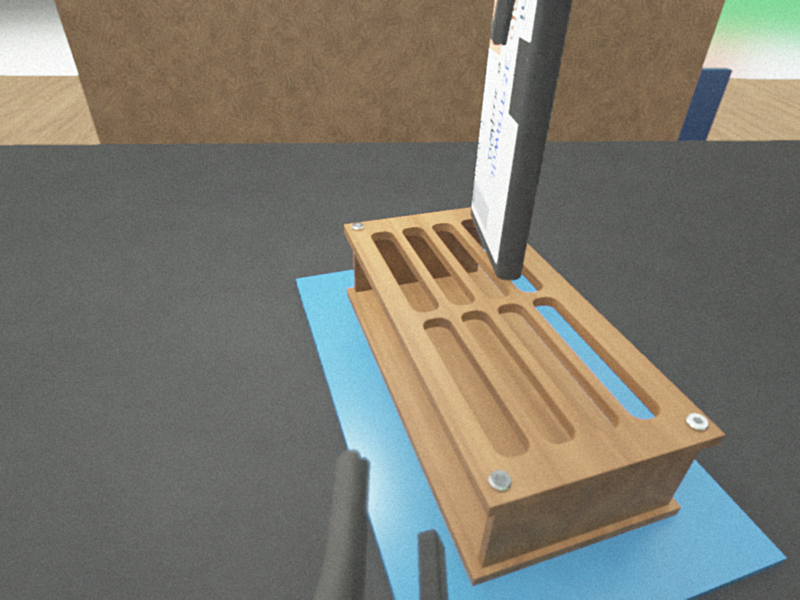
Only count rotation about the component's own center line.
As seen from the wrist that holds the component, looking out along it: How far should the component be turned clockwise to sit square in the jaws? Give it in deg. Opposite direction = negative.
0
